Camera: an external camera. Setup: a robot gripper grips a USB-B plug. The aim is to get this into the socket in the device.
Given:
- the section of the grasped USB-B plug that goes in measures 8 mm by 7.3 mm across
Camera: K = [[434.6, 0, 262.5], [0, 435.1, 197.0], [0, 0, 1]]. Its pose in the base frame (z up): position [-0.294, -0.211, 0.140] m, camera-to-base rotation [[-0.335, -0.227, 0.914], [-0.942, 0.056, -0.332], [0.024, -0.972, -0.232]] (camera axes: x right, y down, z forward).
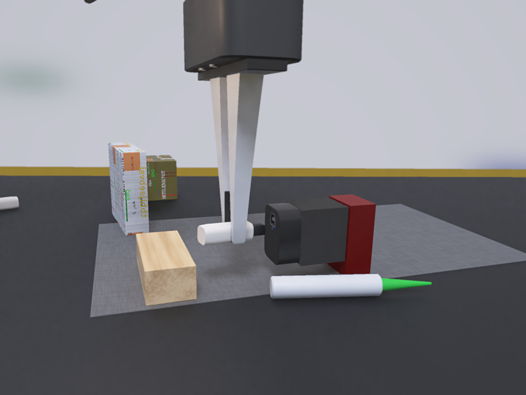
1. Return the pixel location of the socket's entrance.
(272,219)

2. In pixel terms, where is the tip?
(262,228)

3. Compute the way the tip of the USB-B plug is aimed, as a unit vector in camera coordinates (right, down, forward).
[0.86, -0.05, 0.51]

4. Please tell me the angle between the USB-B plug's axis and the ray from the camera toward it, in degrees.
60

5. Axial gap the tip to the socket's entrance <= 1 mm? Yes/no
no

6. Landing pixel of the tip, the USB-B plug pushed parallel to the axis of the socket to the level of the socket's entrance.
(271,228)

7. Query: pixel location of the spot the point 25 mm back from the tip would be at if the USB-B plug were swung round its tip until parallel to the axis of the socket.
(230,231)

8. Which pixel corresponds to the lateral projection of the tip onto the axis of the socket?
(264,220)

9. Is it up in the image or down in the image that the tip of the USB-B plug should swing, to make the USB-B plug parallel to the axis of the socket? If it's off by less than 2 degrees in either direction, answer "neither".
neither

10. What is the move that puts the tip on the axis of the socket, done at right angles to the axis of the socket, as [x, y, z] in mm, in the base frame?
[-2.5, 0.0, 7.4]

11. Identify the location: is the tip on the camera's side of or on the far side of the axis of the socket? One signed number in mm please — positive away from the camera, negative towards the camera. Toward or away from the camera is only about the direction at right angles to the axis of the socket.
5

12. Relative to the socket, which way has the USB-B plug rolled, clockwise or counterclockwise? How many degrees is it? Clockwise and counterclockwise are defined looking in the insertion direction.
Unclear from this view: somewhere between 10 degrees clockwise and 34 degrees counterclockwise. I'd look again from closer, or from another side.

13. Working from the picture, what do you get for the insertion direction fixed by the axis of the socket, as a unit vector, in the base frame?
[0.00, -1.00, 0.00]

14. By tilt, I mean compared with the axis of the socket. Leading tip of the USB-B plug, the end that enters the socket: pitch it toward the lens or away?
Toward the lens

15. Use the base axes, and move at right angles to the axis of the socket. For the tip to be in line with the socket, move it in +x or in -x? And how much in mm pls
3 mm -x
